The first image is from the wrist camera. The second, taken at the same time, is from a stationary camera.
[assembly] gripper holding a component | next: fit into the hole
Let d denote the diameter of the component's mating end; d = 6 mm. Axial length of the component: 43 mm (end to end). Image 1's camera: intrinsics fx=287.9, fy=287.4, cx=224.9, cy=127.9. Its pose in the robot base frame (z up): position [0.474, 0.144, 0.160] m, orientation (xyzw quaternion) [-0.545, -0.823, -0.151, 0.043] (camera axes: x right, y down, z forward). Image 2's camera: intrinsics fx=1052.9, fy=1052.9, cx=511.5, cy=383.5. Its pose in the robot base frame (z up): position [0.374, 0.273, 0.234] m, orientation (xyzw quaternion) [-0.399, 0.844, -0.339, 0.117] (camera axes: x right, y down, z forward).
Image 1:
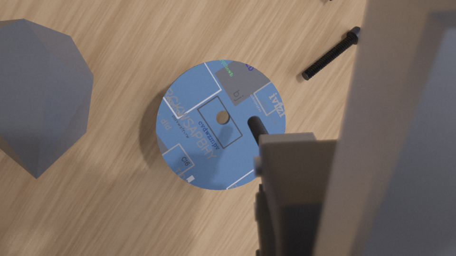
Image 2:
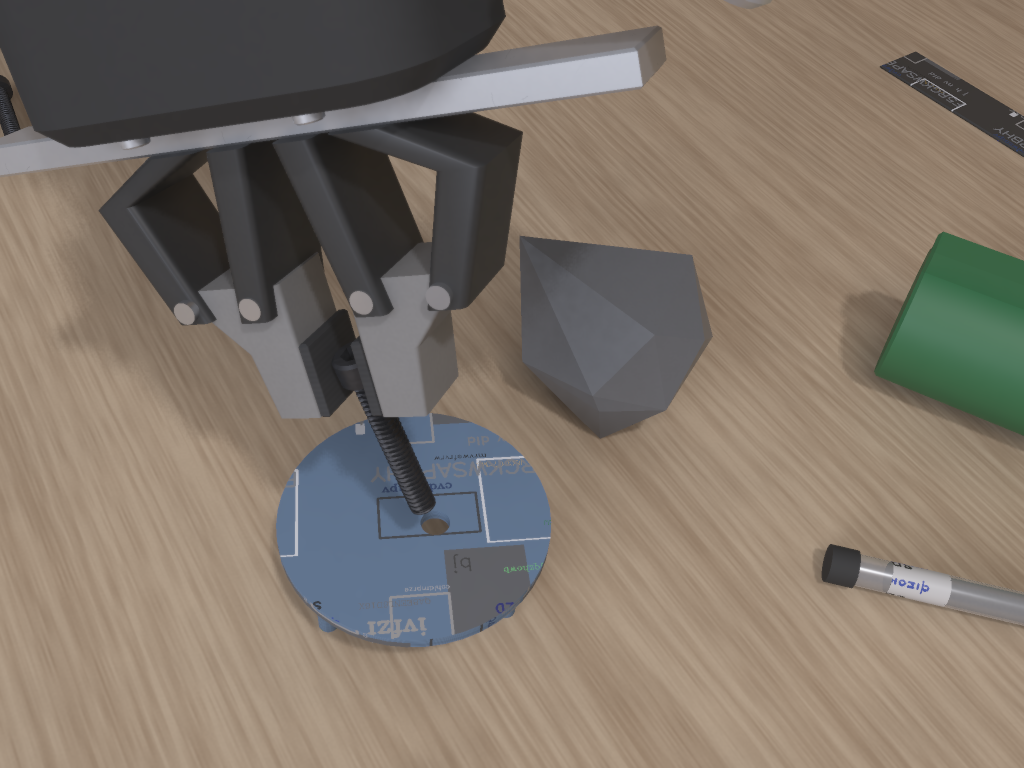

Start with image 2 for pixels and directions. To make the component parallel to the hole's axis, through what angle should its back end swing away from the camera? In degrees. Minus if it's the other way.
-11
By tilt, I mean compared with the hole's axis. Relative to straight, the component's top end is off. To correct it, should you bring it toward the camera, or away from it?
toward
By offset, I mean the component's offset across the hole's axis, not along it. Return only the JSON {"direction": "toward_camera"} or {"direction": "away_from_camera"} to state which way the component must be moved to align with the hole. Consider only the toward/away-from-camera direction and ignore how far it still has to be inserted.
{"direction": "away_from_camera"}
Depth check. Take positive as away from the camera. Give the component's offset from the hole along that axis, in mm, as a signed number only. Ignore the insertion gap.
-8.6
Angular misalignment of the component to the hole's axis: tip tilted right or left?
Right
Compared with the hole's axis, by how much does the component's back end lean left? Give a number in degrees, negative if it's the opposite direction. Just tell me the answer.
19
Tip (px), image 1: (253, 121)
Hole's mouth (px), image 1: (223, 117)
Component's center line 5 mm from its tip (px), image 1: (257, 127)
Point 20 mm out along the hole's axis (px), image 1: (234, 125)
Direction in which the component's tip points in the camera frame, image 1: [-0.20, -0.56, 0.80]
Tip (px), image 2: (423, 505)
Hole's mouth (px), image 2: (435, 522)
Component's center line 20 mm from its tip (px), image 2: (392, 438)
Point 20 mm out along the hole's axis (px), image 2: (437, 471)
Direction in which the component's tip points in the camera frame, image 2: [0.27, 0.76, 0.59]
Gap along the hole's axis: 18.9 mm
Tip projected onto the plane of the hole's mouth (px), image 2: (422, 553)
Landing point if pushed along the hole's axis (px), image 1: (240, 114)
